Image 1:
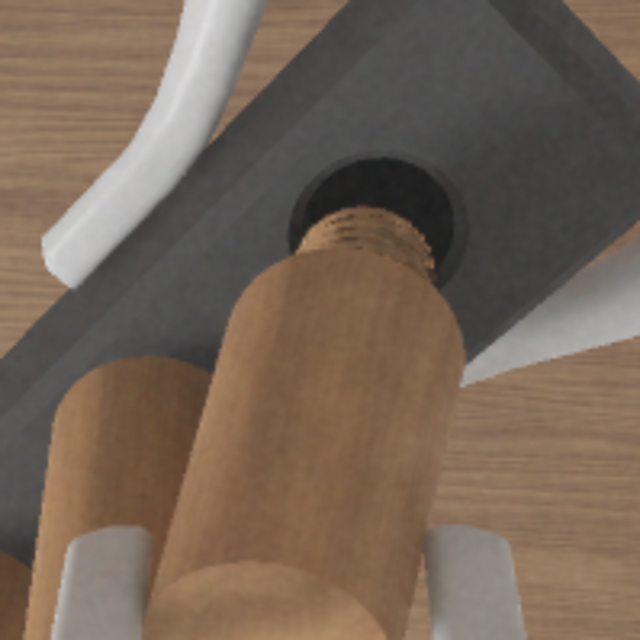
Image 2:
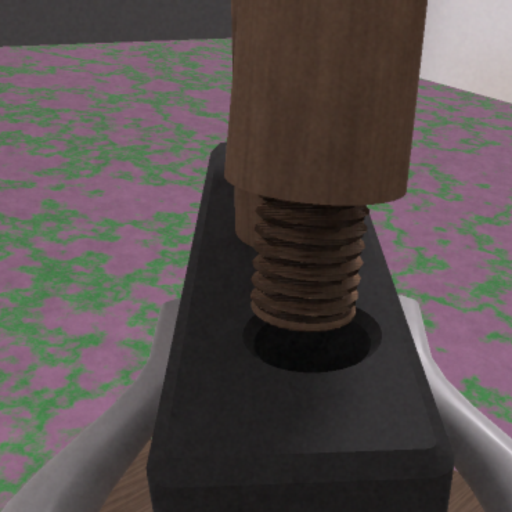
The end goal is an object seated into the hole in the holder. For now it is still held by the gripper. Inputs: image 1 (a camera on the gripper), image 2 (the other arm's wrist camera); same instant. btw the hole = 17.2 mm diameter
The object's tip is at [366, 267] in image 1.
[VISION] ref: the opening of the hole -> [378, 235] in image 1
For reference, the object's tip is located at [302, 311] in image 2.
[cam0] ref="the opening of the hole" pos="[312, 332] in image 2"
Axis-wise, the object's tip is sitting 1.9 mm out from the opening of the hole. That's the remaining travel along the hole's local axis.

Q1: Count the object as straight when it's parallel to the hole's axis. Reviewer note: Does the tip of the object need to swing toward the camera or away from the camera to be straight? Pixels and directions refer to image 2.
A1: The tip needs to swing 7° away from the camera.
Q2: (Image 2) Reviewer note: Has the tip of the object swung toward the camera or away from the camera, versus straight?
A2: The tip has swung 7° toward the camera.
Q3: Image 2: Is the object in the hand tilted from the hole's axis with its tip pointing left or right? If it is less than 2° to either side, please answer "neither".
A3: Left
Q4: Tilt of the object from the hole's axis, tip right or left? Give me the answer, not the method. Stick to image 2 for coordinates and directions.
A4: Left
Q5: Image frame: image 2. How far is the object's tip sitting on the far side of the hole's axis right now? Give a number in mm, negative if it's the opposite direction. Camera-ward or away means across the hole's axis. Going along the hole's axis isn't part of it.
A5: 3
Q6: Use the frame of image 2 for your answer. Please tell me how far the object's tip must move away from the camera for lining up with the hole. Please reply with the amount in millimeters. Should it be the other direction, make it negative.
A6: -3
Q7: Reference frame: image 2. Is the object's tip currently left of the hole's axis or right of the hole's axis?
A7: Left
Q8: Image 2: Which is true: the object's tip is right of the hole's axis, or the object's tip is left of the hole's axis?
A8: Left
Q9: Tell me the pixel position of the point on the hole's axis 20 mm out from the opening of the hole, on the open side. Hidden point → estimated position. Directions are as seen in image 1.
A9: [386, 323]
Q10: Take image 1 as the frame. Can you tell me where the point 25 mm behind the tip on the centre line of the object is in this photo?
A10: [336, 384]
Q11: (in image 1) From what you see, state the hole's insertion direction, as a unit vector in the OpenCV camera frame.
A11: [0.03, -0.62, 0.78]
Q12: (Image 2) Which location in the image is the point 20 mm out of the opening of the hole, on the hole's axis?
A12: [311, 202]
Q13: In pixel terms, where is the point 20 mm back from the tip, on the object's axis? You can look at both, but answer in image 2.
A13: [315, 176]
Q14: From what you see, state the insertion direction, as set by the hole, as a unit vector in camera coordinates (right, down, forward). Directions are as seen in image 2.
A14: [0.02, 0.85, 0.52]
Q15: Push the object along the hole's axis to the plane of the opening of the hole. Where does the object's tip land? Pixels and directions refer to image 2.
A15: [302, 321]
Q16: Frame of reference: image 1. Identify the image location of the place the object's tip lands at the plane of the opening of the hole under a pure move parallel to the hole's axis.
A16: [365, 260]
